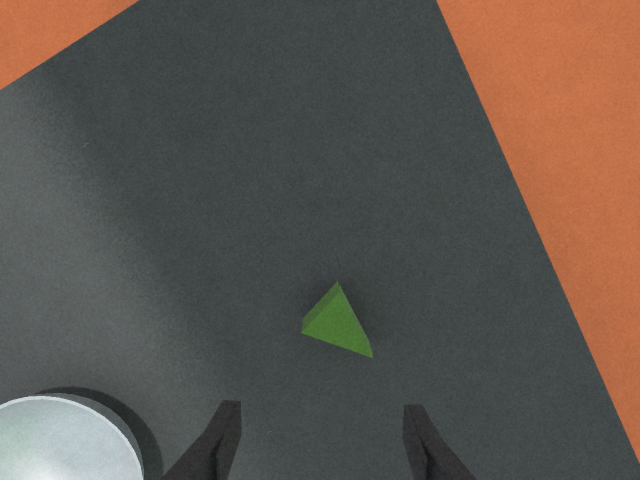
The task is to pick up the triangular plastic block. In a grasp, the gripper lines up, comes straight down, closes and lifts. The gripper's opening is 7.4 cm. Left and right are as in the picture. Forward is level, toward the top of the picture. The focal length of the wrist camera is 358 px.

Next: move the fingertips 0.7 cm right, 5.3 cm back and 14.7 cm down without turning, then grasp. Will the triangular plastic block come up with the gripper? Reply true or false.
false
